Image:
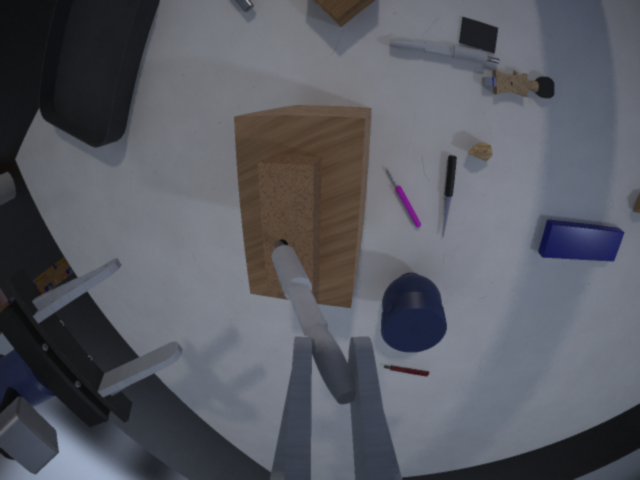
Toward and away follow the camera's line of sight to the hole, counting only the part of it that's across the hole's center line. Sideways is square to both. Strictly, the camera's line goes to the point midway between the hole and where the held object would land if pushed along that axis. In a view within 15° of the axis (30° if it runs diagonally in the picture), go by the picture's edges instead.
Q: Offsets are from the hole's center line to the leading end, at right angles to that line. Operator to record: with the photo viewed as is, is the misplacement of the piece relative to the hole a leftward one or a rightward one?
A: Leftward
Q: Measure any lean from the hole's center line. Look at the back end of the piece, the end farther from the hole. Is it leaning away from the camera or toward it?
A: Toward it
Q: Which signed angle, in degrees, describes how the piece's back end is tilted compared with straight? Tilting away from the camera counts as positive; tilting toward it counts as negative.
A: -17°
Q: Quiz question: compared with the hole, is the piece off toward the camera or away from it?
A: Away from it
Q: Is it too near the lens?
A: No
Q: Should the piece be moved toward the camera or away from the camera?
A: toward the camera
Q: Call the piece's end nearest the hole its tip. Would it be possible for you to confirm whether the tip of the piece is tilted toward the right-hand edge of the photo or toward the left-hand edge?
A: It is tilted toward the left-hand edge.
